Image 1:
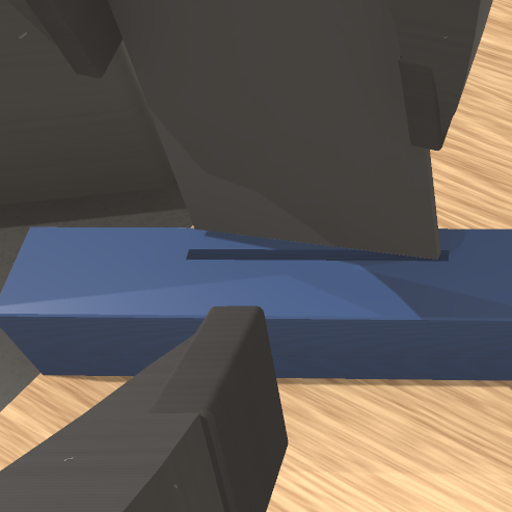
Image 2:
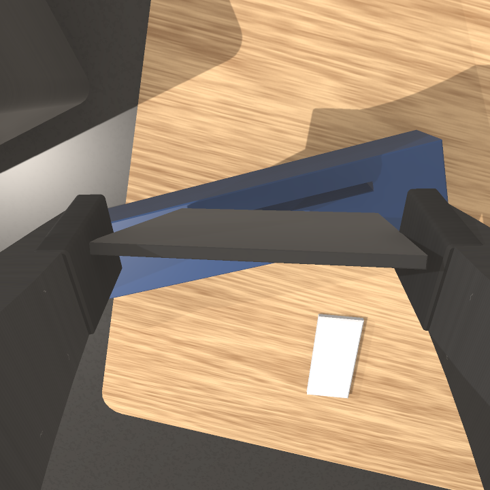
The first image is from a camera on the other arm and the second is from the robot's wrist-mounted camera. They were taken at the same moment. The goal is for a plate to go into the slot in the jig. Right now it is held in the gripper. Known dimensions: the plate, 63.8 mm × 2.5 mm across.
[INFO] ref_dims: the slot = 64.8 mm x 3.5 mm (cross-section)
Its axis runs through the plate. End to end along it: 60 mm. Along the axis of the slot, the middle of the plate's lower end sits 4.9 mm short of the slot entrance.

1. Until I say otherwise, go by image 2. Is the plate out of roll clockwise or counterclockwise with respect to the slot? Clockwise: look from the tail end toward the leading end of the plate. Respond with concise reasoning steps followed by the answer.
Across its leading end, its midline runs from [182, 211] to [376, 216]
Matched to the slot, that would run from [186, 234] to [375, 191]
So it's rolled about 14° clockwise
Final answer: Clockwise
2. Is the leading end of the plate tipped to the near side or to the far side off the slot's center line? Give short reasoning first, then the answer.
Leading end at [276, 214]
50 mm back along its center line: [253, 244]
If it were straight, that would be at [276, 286]
The difference has a component of 39.5 px to the near side
At about 4.3 px/mm, that's 39.5 / 4.3 = 9.2 mm
Its tail end leans asin(9.2 / 50) = 11° that way, so its leading end points to the far side
Final answer: Far side
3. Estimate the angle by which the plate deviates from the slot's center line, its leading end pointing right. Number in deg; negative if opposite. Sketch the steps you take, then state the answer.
Leading end at [276, 214]
50 mm back along its center line: [253, 244]
If it were straight, that would be at [276, 286]
The difference has a component of 22.3 px left
At about 4.74 px/mm, that's 22.3 / 4.74 = 4.7 mm
Its tail end leans asin(4.7 / 50) = 5° that way, so its leading end points right
Final answer: 5
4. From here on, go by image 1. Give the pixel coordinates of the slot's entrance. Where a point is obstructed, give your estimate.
[317, 255]
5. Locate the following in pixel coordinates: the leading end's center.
[313, 241]
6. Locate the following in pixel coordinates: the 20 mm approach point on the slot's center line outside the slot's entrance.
[300, 193]
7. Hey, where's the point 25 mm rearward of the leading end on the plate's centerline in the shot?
[289, 144]
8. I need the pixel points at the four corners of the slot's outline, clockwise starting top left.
[189, 249], [449, 250], [448, 261], [185, 259]
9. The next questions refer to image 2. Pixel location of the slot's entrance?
[276, 209]
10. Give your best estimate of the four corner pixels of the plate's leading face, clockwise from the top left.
[182, 208], [377, 212], [376, 220], [183, 215]
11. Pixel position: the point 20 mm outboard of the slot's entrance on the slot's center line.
[276, 229]
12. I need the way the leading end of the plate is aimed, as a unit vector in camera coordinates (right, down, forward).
[0.16, -0.20, 0.97]
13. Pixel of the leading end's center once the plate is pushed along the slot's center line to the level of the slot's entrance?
[276, 209]
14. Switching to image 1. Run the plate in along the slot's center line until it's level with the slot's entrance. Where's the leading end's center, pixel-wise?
[317, 255]
